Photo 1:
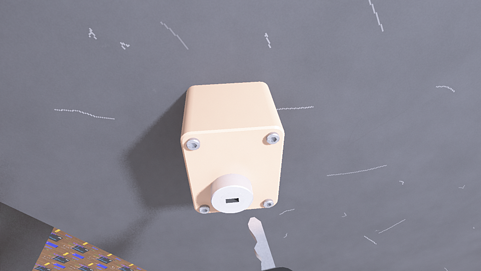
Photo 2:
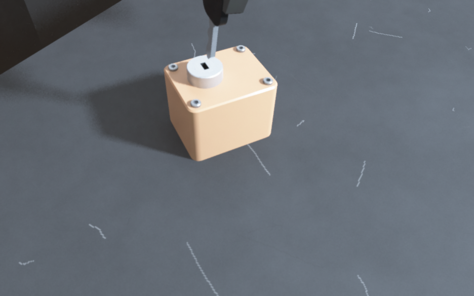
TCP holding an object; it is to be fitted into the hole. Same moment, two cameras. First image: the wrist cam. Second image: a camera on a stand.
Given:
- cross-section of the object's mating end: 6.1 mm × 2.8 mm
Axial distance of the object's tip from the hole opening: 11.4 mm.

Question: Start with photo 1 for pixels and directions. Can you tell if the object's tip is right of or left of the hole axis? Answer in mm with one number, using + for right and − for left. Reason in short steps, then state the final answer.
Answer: Tip at (252, 219), hole at (232, 200)
Gap along the axis ≈ 11.4 mm
Pushed straight in, it lands at (249, 199)
Its miss has a component of 17.2 px right
Scale that way ≈ 2.07 px/mm
Offset = 17.2 / 2.07 = 8.3 mm
Answer: 8.3
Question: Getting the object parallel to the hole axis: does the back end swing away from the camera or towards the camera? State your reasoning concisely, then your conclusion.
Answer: If it were straight, the object would be seen about 56° from end-on
It's seen about 54° from end-on
Its back end leans 56 - 54 = 2° towards the camera, so its tip points away from the camera
Answer: away
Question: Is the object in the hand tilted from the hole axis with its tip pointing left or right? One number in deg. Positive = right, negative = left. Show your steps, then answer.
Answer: Tip at (252, 219)
20 mm back along its center line: (264, 260)
If it were straight, that would be at (258, 262)
The difference has a component of 6.0 px right
At about 2.53 px/mm, that's 6.0 / 2.53 = 2.4 mm
Its back end leans asin(2.4 / 20) = 7° that way, so its tip points left
Answer: -7
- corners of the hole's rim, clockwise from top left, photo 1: (225, 199), (238, 197), (239, 202), (225, 203)
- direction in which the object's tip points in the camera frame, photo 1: [-0.22, -0.57, 0.79]
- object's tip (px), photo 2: (210, 57)
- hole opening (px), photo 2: (204, 66)
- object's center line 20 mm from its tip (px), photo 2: (213, 26)
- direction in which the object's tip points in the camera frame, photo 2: [-0.13, 0.59, 0.80]
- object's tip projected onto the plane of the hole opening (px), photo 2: (210, 74)
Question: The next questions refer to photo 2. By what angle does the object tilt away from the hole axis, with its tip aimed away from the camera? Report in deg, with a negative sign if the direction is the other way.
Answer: 5
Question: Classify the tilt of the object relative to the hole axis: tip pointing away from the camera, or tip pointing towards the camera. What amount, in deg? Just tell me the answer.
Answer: 5° away
